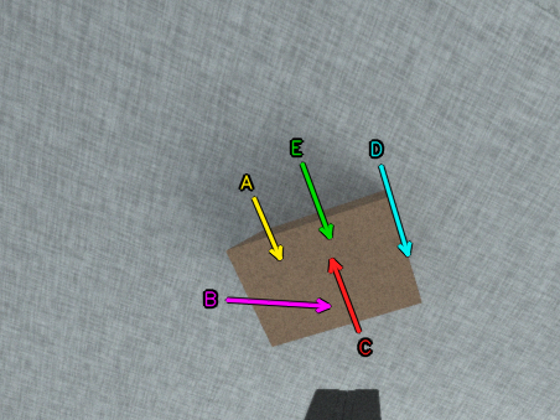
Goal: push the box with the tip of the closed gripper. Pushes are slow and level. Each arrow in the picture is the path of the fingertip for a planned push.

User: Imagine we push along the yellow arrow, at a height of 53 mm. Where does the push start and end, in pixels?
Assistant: From (254, 198) to (279, 258)

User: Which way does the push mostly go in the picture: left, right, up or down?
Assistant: down

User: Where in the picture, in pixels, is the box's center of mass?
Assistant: (333, 263)

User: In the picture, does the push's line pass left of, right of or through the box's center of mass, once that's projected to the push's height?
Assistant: Left of it

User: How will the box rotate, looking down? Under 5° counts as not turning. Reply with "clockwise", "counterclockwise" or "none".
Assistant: counterclockwise
